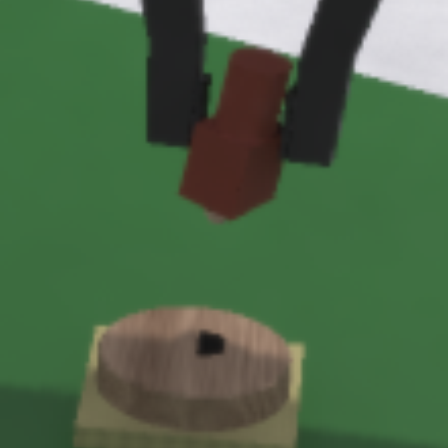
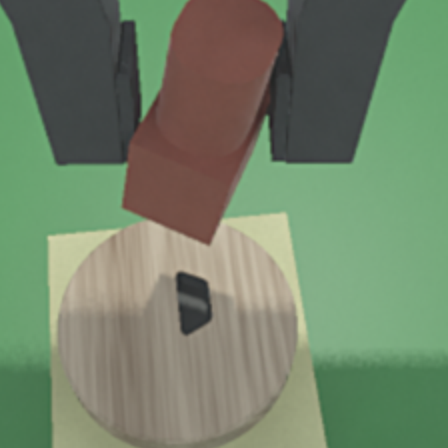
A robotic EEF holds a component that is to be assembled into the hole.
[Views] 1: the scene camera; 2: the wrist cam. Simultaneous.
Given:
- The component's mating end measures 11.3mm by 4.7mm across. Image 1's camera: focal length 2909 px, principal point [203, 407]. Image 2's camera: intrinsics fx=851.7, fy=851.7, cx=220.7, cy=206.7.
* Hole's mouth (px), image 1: [211, 344]
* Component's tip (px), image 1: [220, 220]
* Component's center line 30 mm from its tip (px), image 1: [251, 97]
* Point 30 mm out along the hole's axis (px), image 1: [221, 222]
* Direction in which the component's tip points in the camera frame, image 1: [-0.23, 0.85, 0.48]
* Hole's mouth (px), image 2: [194, 301]
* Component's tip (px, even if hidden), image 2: [184, 197]
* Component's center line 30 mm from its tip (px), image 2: [215, 79]
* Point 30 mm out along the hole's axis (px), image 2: [190, 225]
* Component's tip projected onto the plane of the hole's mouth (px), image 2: [188, 269]
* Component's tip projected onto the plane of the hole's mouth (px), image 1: [211, 331]
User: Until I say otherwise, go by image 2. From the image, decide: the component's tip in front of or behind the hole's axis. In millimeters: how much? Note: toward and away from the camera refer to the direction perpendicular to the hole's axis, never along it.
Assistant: Behind, 6.3 mm
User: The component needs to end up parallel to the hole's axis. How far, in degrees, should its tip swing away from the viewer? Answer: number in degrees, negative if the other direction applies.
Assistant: 0
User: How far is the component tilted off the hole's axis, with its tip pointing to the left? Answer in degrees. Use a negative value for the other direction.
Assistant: 9
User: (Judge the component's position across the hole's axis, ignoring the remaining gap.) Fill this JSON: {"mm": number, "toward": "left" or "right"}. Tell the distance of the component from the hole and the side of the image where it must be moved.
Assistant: {"mm": 0.7, "toward": "right"}
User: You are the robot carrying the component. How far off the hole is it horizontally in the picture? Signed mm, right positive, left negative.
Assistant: -0.7 mm
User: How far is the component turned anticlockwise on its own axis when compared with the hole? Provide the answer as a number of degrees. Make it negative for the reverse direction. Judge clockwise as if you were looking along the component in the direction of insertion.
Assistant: -28
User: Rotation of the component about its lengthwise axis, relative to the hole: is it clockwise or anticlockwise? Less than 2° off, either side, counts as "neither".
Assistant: Clockwise
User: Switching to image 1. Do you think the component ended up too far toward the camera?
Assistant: No
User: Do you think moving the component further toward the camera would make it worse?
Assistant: No
